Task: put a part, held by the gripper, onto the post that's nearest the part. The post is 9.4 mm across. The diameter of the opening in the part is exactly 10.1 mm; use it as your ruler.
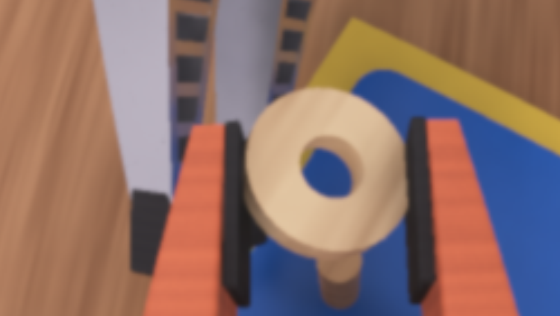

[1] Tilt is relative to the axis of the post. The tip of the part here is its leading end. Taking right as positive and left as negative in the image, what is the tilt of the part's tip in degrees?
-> -19.9°
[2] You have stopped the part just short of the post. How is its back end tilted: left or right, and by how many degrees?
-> Right, 19.9°
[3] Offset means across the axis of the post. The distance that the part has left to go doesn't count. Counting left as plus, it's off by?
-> 2 mm
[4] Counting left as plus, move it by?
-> -2 mm
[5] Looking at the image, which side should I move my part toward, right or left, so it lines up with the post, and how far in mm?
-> Right, 2 mm
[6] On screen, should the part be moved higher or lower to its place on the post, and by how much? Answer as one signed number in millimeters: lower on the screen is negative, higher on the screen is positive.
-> -1 mm
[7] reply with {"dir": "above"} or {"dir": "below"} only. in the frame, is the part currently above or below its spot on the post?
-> {"dir": "above"}
